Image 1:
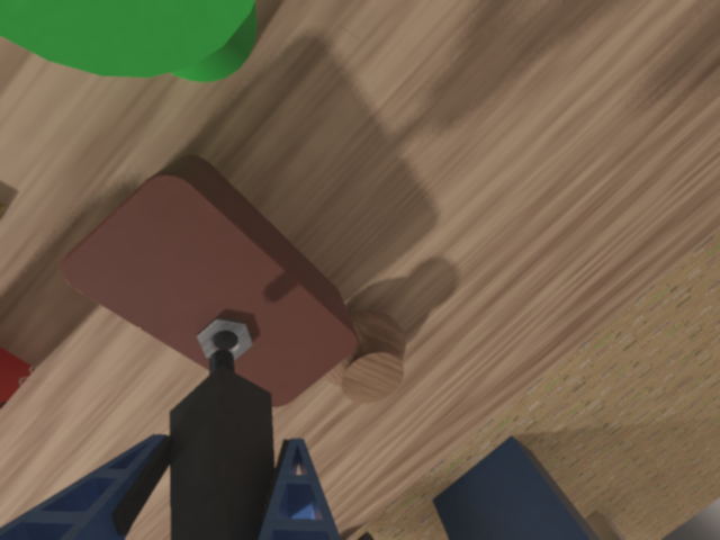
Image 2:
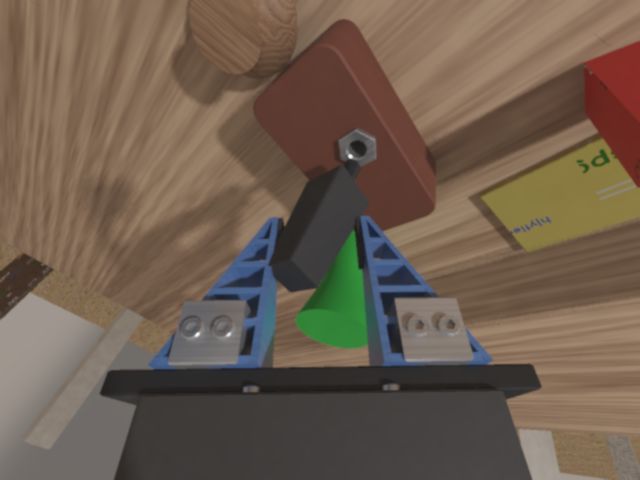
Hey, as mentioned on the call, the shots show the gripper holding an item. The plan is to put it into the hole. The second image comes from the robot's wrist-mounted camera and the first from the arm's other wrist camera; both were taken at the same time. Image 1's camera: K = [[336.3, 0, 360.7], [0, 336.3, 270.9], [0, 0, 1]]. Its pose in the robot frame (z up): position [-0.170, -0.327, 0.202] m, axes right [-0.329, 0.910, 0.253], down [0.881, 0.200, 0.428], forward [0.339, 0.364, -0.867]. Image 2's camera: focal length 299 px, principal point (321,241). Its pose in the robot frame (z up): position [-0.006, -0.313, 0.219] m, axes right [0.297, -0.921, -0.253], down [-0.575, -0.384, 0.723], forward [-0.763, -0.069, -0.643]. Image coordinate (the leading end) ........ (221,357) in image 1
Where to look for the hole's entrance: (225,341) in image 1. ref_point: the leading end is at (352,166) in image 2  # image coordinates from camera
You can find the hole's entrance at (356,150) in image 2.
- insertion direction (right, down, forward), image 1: [-0.25, -0.43, 0.87]
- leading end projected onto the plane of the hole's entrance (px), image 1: (224,338)
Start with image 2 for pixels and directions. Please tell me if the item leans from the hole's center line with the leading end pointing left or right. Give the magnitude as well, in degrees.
6.6° right
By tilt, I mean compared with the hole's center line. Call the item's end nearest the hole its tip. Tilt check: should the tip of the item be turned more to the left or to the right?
left
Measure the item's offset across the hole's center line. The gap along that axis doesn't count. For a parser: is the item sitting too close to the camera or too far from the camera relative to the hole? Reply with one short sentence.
It is too far from the camera.
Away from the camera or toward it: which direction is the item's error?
Away from the camera.
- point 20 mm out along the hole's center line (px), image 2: (349,174)
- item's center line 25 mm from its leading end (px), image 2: (334,198)
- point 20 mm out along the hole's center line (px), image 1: (219,378)
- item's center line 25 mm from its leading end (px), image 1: (223,413)
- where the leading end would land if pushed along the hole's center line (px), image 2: (356,153)
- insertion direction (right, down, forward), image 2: [0.25, -0.72, 0.64]
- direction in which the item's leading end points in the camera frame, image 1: [-0.36, -0.43, 0.83]
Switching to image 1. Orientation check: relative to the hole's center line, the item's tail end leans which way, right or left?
right
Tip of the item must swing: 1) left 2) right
2
